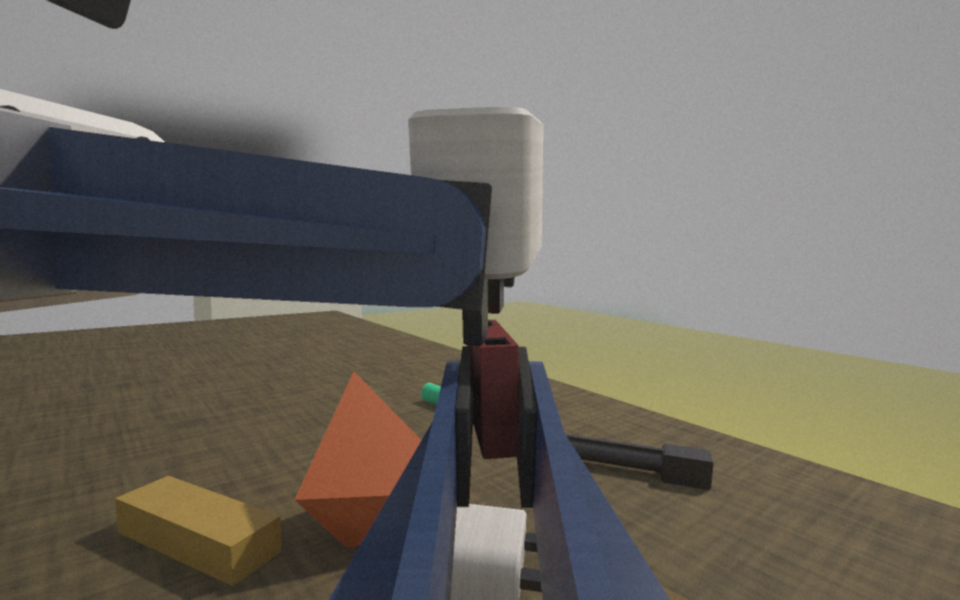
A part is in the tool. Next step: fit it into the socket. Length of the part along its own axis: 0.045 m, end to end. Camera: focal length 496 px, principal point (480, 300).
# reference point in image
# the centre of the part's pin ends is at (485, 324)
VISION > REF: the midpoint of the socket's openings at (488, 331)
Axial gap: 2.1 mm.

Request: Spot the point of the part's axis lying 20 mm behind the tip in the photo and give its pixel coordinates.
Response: (484, 237)
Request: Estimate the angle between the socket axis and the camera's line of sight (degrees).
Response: 79°
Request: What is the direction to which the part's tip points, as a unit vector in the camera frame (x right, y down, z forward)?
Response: [0.02, 0.96, 0.27]
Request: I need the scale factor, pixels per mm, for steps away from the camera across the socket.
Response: 0.8
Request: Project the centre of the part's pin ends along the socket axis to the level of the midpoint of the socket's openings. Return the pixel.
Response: (486, 333)
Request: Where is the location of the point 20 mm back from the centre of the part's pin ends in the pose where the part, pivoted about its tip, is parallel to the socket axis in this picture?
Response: (483, 236)
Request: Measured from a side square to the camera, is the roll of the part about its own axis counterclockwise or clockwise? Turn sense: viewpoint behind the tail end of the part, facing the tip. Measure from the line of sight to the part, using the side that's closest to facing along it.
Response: Clockwise
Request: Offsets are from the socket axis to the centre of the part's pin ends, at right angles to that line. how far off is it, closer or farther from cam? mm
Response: closer, 2 mm
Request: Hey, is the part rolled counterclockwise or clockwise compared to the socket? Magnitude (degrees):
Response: Clockwise, 19°
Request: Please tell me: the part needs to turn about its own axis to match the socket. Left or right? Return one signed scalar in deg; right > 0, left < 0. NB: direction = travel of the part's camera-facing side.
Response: 19
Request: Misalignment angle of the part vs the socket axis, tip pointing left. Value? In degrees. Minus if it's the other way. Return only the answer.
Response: 1
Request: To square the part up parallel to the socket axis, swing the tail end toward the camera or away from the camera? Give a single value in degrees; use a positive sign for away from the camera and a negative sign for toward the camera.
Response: 8
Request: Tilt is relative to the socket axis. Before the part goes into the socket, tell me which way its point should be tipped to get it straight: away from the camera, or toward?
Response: Toward
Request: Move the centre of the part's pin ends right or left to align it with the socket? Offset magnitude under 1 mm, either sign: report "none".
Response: none
